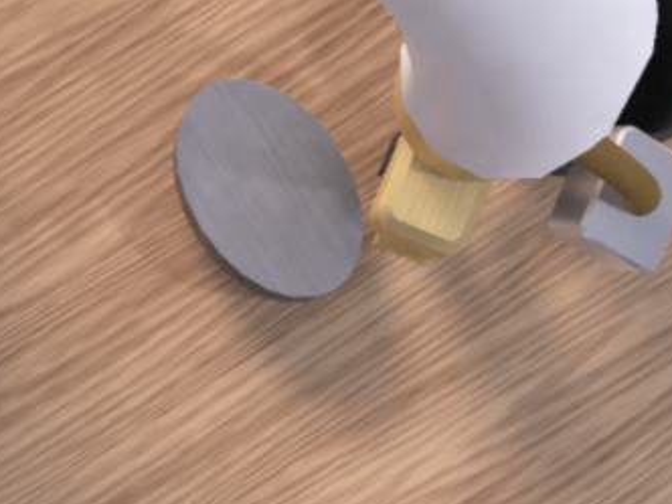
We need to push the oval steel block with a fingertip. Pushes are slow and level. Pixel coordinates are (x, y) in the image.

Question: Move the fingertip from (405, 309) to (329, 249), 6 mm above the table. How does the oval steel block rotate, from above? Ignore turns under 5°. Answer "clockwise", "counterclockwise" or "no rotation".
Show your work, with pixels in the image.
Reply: In the image, it goes mostly left.
The center of mass is at (265, 192). Projected to the push's height, it's at (262, 196).
The push's line passes through the center of mass.
Pushing left, through the center of mass, slides it with almost no turn.
Answer: no rotation
